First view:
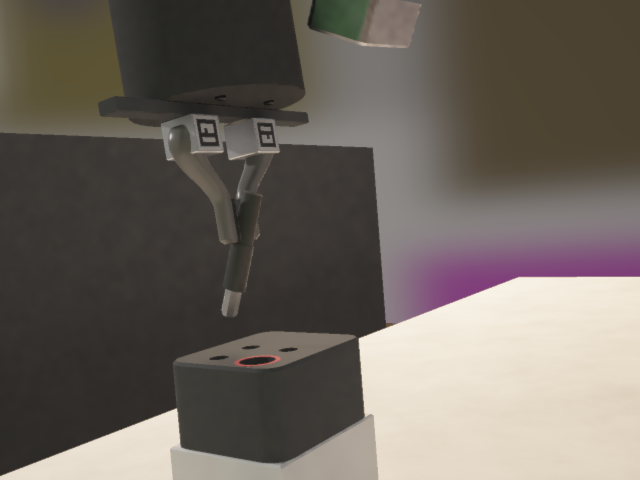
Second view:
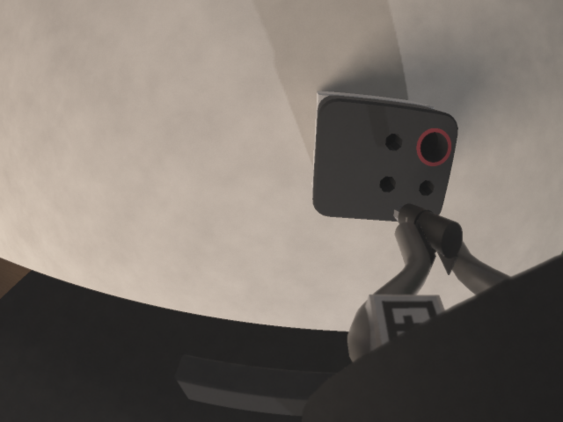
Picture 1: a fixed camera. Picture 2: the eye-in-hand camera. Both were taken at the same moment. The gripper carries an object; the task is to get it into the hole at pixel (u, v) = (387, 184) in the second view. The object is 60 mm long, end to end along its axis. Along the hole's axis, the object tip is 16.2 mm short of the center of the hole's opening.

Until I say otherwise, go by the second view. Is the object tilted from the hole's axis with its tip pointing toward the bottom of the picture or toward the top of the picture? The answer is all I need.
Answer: Down

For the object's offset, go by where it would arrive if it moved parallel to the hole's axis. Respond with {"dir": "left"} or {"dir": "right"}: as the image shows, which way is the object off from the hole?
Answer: {"dir": "right"}

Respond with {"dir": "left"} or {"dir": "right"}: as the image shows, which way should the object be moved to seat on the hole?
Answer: {"dir": "left"}

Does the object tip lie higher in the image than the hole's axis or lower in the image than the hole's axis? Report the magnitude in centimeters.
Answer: Lower, 0.8 cm

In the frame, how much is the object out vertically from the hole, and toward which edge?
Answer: 8 mm, toward the bottom edge
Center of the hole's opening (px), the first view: [250, 347]
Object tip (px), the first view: [228, 315]
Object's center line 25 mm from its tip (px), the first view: [238, 265]
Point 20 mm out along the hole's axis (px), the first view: [247, 305]
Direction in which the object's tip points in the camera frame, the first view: [-0.21, 0.96, 0.19]
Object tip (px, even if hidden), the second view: [400, 212]
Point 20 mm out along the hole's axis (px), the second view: [397, 199]
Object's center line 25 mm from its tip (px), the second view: [416, 221]
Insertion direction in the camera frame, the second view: [0.11, -0.43, 0.90]
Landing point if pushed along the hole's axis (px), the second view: [392, 199]
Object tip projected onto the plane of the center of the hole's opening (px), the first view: [231, 348]

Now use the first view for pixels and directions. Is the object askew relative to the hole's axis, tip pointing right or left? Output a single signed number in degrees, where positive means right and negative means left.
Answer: -15.1

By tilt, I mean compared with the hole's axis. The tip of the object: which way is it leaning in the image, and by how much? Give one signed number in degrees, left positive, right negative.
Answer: 15.1°

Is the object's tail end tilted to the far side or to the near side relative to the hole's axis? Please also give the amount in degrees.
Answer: Near side, 10.3°

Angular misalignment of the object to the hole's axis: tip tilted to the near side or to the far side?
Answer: Far side
